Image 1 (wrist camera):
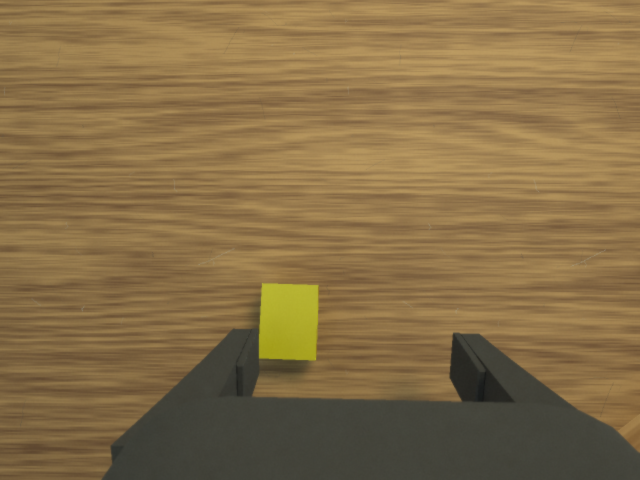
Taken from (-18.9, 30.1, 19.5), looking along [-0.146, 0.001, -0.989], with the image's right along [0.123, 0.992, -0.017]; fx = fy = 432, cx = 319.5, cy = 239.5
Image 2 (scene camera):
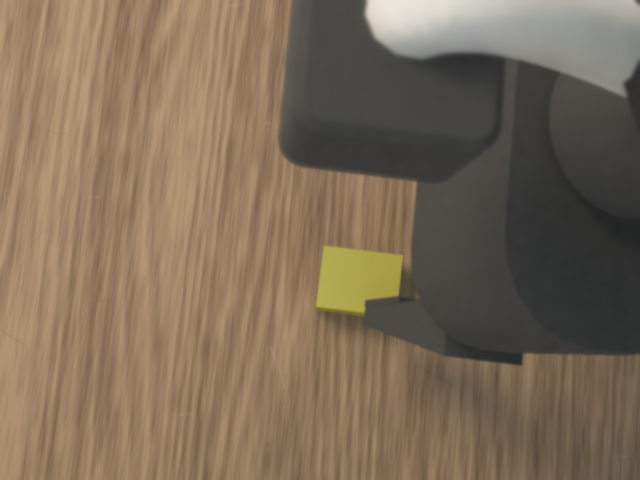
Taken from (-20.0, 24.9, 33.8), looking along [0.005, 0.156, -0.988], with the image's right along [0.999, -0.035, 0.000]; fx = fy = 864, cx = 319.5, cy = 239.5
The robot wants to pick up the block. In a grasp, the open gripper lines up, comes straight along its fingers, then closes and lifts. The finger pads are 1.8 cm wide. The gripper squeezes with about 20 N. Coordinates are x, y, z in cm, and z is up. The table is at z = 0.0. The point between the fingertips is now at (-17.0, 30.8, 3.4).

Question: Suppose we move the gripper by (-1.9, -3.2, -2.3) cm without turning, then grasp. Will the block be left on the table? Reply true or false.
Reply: false

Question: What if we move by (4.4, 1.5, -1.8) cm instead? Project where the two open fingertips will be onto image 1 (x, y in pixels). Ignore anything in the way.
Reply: (315, 455) and (494, 460)

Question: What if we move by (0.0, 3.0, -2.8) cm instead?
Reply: (338, 335) and (502, 338)

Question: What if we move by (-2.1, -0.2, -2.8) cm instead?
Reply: (259, 295) and (419, 298)

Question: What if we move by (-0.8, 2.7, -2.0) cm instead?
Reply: (330, 316) and (499, 320)
